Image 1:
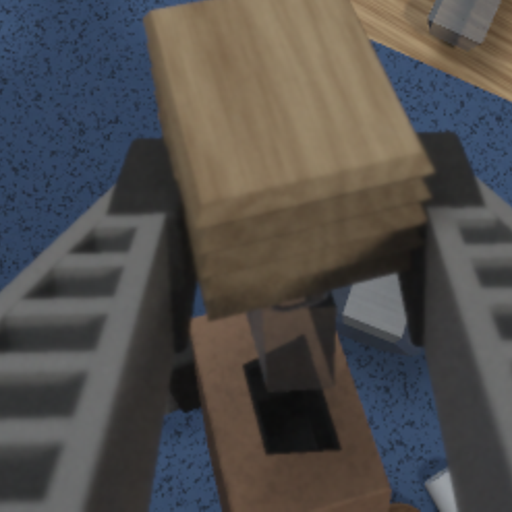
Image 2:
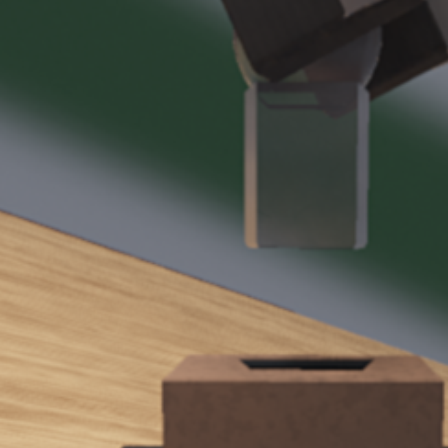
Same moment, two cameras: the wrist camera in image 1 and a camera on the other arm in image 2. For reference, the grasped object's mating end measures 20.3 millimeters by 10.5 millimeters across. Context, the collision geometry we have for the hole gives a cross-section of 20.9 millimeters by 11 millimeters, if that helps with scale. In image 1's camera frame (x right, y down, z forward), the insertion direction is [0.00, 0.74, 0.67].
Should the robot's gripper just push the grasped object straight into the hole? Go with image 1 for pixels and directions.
Yes. It's lined up and straight, so slide it straight in.
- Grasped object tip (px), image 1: (286, 344)
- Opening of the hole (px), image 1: (288, 398)
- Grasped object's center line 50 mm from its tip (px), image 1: (279, 151)
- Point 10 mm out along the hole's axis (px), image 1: (287, 371)
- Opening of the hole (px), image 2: (306, 364)
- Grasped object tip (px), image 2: (306, 247)
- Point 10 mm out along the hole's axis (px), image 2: (306, 303)
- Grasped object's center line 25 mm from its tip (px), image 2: (306, 87)
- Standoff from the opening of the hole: 19 mm
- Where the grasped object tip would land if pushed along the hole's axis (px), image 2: (305, 364)
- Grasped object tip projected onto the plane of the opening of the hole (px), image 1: (288, 398)
